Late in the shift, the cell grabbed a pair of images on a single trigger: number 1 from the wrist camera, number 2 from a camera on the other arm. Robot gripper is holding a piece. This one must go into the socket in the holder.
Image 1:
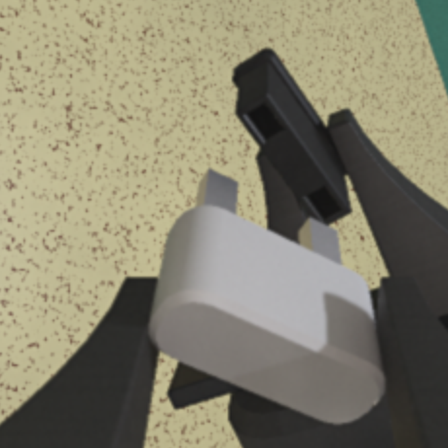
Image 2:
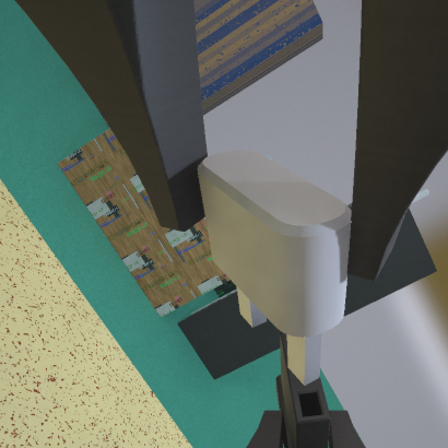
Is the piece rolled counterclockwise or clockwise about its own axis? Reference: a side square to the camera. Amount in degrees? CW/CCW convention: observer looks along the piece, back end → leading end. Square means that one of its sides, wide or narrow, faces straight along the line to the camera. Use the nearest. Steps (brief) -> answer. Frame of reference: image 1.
Across its leading end, its midline runs from (203, 174) to (331, 236)
Square to the camera, that would run from (195, 205) to (343, 205)
So it's rolled about 31° clockwise
Answer: clockwise, 31 degrees
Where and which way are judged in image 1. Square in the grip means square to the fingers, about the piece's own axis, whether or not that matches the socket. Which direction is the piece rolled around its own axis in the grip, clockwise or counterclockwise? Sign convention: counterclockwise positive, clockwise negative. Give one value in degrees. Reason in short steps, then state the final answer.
Across its leading end, its midline runs from (203, 174) to (331, 236)
Square in the fingers, that would run from (195, 205) to (343, 205)
So it's rolled about 31° clockwise
Answer: -31
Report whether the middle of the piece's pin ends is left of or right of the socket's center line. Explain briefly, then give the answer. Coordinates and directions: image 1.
Leading end at (269, 205), socket at (295, 164)
Gap along the axis ≈ 9.5 mm
Pushed straight in, it lands at (269, 181)
Its miss has a component of 26.0 px left
Scale that way ≈ 4.95 px/mm
Offset = 26.0 / 4.95 = 5.3 mm
Answer: left
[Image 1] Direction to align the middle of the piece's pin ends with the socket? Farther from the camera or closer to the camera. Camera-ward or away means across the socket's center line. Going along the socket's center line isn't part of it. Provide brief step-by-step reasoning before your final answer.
Image 1: leading end at (269, 205), socket at (295, 164)
Image 2: leading end at (276, 344), socket at (302, 369)
Let g be the gap along the axis, d the offset away from image 1's camera, and s the offset to the right in image 1
s ≈ -5.2 mm
In image 1 it looks 7.6 mm out along the axis: 0.47 g + 0.88 d + 0.03 s = 7.6
In image 2 it looks 5.6 mm out along the axis: 0.71 g - 0.66 d - 0.26 s = 5.6
Solving: g = 9.5 mm, d = 3.8 mm
Answer: closer
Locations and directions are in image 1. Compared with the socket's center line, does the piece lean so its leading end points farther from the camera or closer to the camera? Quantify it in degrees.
closer, 4 degrees
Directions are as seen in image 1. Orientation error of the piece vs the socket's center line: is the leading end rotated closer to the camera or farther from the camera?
closer
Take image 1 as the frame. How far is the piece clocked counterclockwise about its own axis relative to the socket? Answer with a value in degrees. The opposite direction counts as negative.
26
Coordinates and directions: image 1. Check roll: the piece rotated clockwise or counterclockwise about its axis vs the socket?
counterclockwise
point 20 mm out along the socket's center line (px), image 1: (298, 217)
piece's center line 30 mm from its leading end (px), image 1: (269, 318)
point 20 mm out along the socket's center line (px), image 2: (304, 305)
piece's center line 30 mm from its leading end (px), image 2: (270, 230)
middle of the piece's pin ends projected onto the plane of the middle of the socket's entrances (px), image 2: (277, 373)
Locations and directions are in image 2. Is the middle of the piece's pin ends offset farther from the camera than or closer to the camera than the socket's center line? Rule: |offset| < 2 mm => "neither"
neither
